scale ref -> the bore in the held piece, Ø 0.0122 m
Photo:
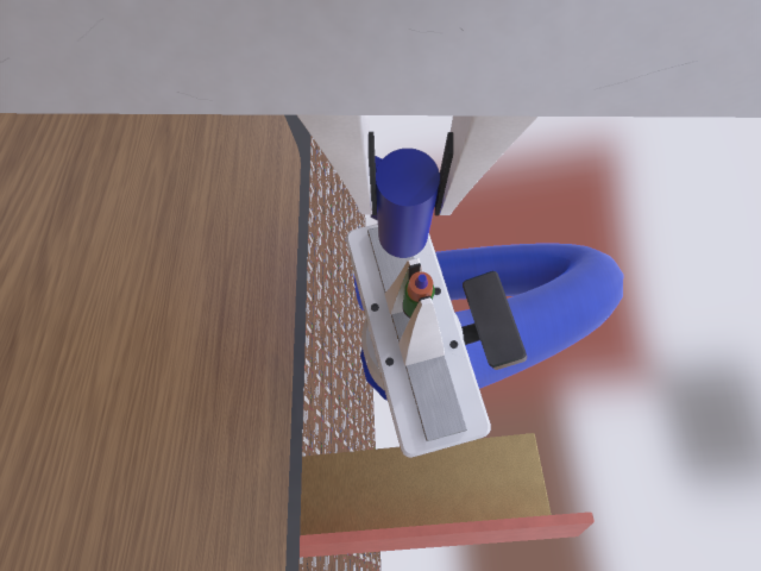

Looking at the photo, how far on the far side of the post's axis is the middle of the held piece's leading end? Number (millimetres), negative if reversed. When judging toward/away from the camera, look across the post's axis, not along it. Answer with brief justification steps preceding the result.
Leading end at [403, 234], post at [422, 277]
Gap along the axis ≈ 60.8 mm
Pushed straight on, it lands at [399, 286]
Its miss has a component of 11.7 px toward the camera
Scale that way ≈ 2.23 px/mm
Offset = 11.7 / 2.23 = 5.2 mm
So: -5.2
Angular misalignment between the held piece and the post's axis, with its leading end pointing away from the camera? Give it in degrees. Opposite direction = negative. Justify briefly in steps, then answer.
If it were straight, the held piece would be seen about 21° from end-on
It's seen about 21° from end-on
Its back end leans 21 - 21 = 0°
So: 0
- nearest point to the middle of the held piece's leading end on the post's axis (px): [434, 224]
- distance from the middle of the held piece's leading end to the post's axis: 10.8 mm
